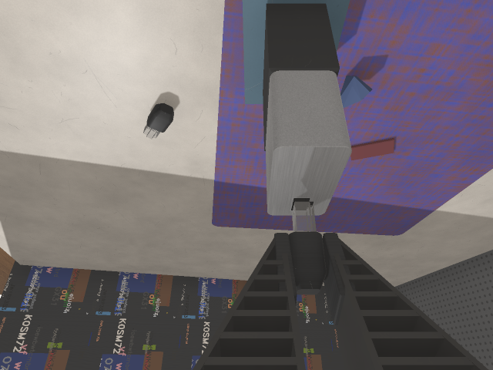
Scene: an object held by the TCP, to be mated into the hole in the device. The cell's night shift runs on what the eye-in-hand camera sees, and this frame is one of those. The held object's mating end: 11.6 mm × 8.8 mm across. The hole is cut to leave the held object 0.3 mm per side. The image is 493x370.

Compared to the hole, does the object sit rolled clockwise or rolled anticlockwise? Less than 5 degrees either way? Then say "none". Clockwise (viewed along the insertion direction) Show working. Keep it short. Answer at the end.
Across its tip, its midline runs from (290, 207) to (310, 207)
Matched to the hole, that would run from (290, 207) to (310, 207)
So it's rolled about 0°
Answer: none
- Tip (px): (300, 207)
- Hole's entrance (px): (300, 204)
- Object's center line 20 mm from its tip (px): (304, 249)
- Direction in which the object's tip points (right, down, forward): [0.00, -0.85, 0.52]
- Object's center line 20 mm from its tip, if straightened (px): (304, 249)
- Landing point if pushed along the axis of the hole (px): (300, 204)
